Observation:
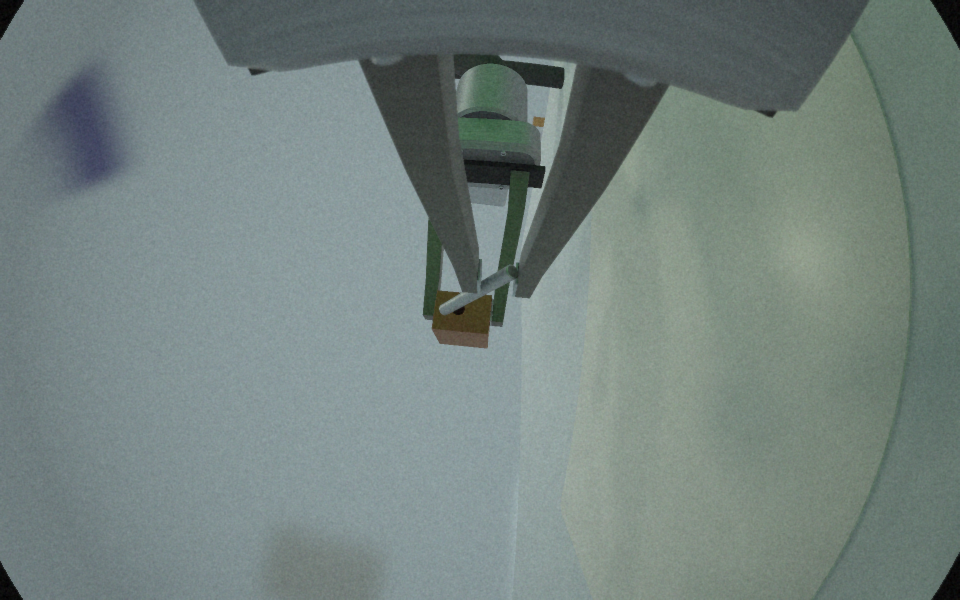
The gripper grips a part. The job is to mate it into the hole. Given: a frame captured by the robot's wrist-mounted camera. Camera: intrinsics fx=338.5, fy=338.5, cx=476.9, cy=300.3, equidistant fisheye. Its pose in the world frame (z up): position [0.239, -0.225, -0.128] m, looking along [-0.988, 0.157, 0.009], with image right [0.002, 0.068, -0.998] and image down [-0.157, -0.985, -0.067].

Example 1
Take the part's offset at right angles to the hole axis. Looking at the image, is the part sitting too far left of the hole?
Yes
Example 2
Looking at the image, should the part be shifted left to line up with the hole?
No
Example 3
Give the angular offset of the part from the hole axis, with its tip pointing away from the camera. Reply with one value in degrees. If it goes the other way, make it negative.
11.6
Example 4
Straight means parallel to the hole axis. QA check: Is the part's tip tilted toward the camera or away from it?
The tip is tilted 11.6° away from the camera.
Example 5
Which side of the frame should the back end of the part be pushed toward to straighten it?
Left
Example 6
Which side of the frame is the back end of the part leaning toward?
Right
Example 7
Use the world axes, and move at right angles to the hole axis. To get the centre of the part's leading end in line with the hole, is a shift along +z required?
no
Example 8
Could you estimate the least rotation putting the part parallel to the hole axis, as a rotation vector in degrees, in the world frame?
[6, -33, -1]
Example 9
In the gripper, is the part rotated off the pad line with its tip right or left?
left
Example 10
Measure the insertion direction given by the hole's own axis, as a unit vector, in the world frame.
[-0.98, -0.19, -0.03]
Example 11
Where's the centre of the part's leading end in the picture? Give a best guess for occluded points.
(443, 309)
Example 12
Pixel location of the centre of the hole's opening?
(458, 308)
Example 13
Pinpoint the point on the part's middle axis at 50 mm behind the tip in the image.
(491, 283)
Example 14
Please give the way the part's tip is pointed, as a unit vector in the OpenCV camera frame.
[-0.54, 0.28, 0.80]
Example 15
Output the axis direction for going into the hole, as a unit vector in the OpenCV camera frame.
[0.02, 0.34, 0.94]
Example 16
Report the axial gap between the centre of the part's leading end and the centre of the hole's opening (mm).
10.4 mm
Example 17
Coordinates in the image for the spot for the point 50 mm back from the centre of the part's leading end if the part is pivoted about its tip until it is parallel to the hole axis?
(431, 275)
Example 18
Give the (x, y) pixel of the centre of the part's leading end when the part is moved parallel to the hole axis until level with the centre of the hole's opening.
(445, 315)
